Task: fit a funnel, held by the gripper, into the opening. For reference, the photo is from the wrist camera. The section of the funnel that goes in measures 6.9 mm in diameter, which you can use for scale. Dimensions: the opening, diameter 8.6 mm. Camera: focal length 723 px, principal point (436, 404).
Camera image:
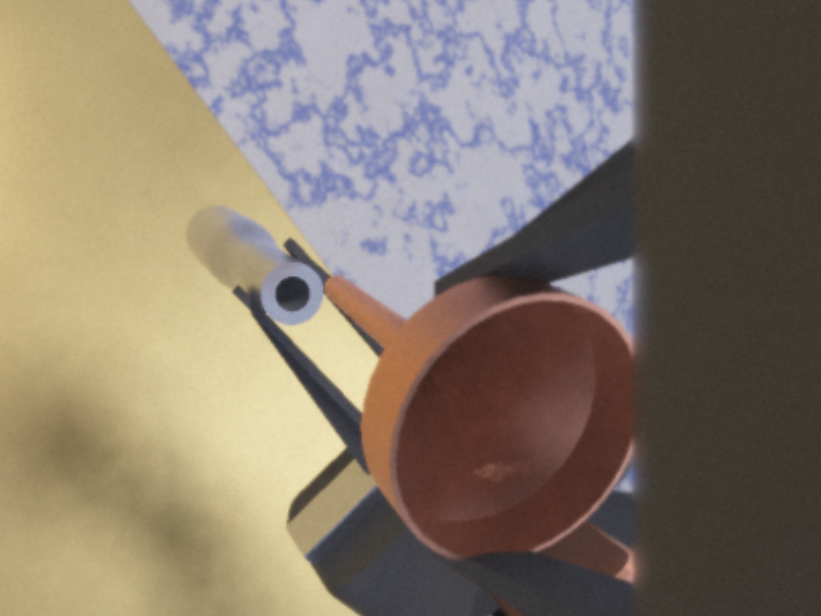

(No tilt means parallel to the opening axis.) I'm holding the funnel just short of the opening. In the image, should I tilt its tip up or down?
Down

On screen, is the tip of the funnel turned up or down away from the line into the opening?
up

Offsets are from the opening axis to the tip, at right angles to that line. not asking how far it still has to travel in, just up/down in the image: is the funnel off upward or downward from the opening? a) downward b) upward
b

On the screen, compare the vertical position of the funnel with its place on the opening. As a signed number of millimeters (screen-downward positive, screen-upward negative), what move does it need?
+5 mm

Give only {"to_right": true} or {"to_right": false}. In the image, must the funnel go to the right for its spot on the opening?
{"to_right": false}

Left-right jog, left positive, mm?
5 mm

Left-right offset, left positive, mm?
-5 mm
